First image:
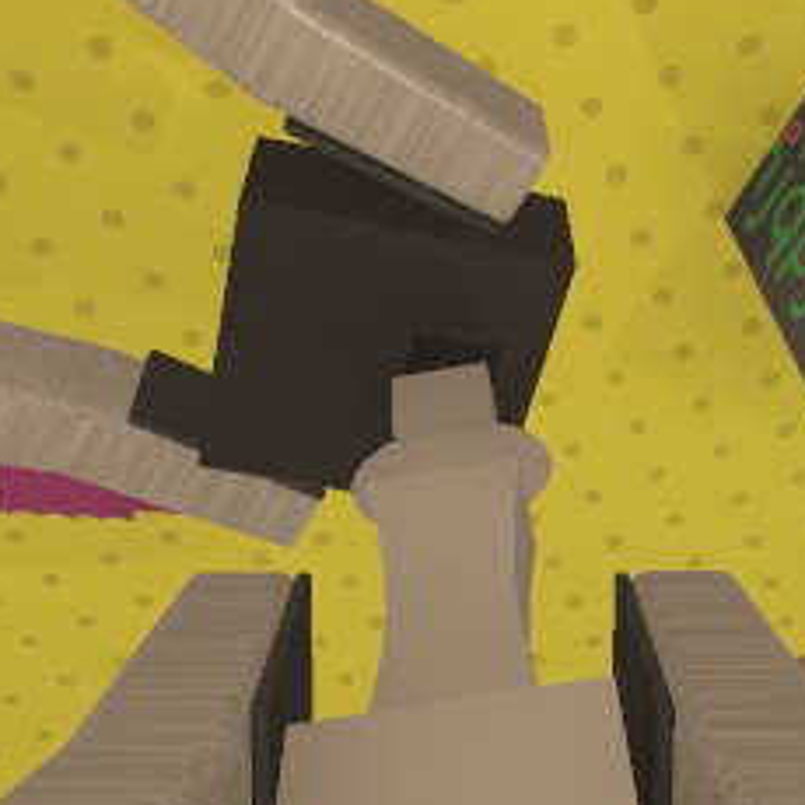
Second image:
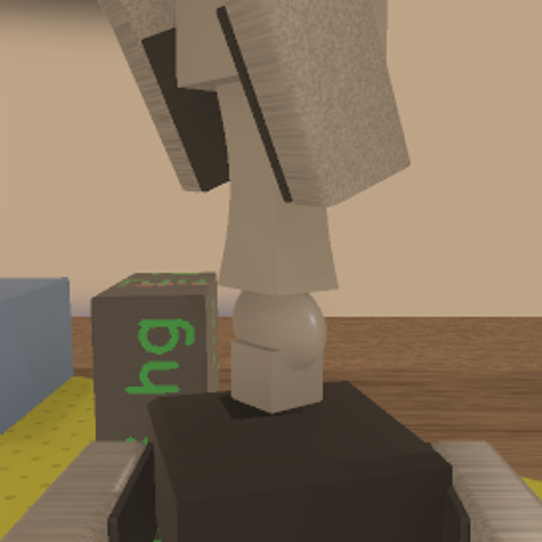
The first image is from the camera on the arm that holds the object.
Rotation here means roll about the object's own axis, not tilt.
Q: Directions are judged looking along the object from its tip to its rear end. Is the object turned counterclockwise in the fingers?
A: no
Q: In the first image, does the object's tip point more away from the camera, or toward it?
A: away
